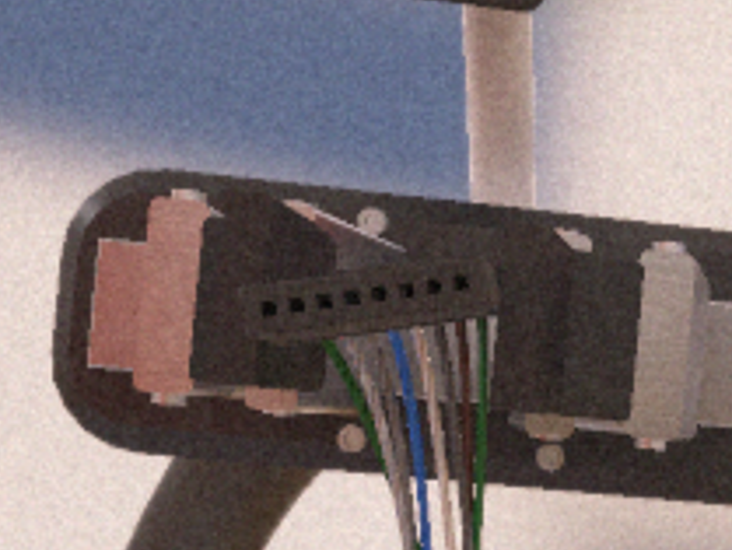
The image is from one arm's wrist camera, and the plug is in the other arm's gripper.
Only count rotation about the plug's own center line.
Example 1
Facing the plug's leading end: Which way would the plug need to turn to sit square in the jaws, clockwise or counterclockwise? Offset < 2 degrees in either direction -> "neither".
Clockwise

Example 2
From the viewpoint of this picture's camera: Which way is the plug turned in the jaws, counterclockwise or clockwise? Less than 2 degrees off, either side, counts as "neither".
Counterclockwise
